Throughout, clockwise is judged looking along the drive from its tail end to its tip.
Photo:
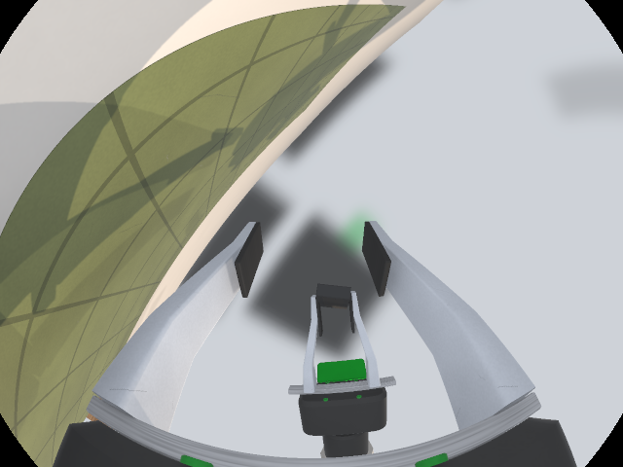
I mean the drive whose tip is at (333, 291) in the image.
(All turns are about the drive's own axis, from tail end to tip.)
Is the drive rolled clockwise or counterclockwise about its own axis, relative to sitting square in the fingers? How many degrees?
12 degrees counterclockwise
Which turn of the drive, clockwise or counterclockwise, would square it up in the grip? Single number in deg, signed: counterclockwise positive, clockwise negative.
-12
